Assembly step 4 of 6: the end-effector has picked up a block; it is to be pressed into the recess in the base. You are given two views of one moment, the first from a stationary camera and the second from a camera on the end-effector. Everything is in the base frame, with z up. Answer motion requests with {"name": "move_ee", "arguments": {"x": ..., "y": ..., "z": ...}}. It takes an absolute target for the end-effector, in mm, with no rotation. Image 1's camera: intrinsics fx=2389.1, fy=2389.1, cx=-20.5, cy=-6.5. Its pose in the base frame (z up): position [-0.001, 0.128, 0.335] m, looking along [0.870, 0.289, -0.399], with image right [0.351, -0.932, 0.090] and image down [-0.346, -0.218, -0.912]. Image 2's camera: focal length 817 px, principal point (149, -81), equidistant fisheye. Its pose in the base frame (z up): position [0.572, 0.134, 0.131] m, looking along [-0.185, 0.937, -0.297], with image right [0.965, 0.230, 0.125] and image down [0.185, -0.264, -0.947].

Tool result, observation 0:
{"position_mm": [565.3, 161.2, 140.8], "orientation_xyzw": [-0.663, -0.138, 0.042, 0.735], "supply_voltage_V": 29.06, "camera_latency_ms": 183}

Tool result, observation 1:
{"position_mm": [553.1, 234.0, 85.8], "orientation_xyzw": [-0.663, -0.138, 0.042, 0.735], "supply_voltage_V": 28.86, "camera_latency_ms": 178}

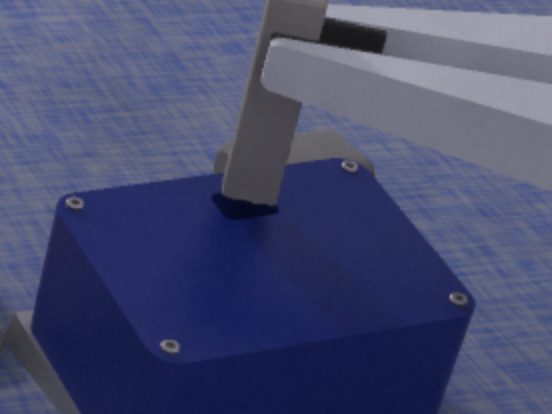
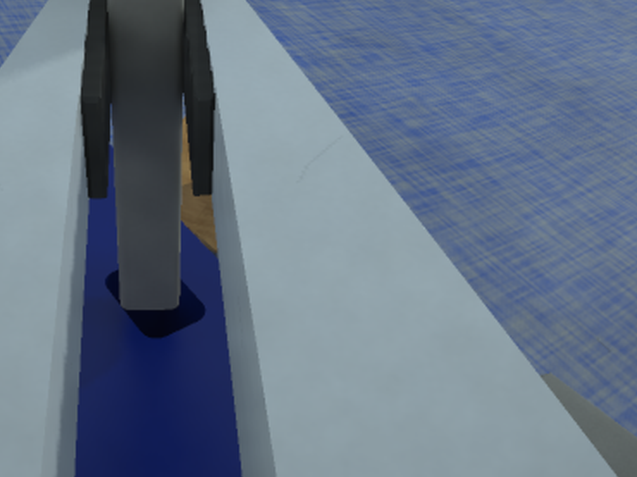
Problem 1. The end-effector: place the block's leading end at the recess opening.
{"name": "move_ee", "arguments": {"x": 554.3, "y": 234.7, "z": 81.9}}
